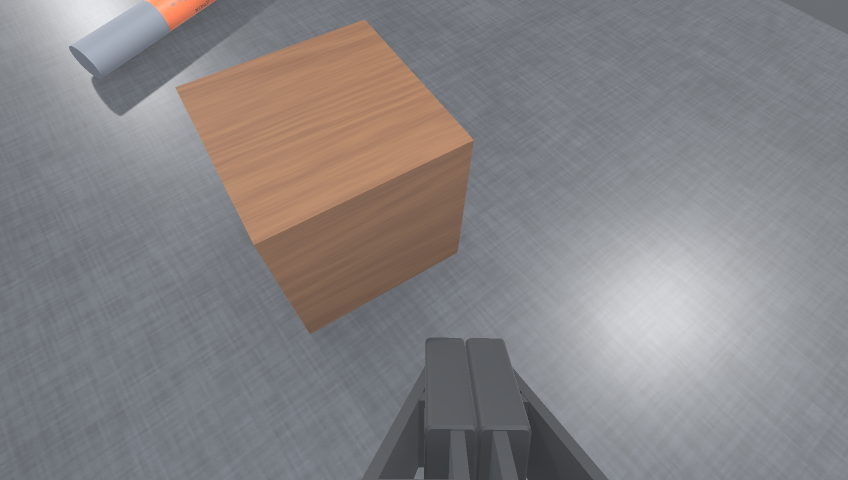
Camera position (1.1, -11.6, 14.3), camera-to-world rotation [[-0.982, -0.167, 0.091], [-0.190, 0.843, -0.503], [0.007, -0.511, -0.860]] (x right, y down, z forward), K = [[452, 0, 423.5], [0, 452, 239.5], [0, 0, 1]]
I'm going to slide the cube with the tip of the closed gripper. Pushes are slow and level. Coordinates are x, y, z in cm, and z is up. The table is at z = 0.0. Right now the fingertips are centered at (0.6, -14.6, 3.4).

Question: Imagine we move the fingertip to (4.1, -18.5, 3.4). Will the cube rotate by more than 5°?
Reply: No

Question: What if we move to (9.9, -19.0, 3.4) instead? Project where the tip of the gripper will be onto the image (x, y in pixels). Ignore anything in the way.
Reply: (187, 171)

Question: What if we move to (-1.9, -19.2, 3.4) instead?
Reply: (575, 229)

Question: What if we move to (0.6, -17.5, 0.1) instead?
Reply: (467, 311)

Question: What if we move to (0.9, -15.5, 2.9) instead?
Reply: (457, 340)

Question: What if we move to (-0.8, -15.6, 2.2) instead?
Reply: (518, 356)
